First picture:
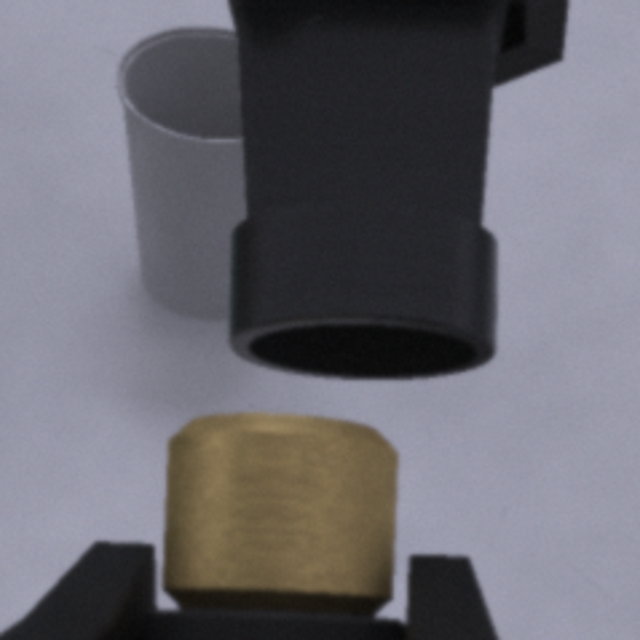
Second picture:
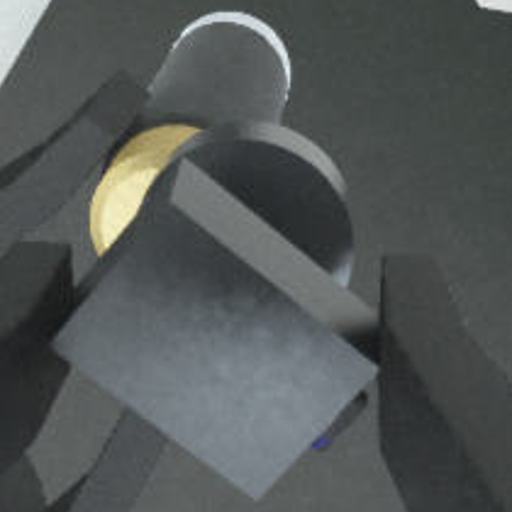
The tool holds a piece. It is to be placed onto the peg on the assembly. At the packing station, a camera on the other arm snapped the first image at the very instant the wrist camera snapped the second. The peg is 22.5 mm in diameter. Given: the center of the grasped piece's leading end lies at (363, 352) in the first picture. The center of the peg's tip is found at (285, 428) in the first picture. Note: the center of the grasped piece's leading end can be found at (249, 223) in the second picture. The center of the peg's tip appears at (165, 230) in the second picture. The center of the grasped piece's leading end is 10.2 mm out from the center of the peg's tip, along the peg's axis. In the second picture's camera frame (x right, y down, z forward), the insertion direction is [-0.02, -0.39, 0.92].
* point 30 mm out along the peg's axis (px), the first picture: (296, 123)
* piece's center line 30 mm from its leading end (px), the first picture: (367, 74)
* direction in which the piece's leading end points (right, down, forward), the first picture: [-0.01, 1.00, -0.04]
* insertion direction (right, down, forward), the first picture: [-0.04, 1.00, -0.01]
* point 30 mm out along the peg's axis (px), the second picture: (134, 307)
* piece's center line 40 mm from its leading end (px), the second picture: (223, 324)
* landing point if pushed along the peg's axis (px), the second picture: (255, 200)
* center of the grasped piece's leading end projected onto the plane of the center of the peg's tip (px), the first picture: (359, 448)
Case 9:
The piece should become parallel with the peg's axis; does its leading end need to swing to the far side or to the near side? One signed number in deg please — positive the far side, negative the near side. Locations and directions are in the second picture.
-2
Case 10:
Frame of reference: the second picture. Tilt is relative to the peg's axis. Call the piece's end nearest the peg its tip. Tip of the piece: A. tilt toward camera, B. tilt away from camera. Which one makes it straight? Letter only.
A
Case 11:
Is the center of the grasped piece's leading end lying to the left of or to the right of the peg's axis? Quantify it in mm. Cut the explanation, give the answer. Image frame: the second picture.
right, 11 mm
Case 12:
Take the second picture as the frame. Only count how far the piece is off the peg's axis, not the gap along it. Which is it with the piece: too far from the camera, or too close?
Too close to the camera, 8 mm.
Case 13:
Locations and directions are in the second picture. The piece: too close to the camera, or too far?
Too close
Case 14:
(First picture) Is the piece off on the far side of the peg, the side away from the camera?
Yes
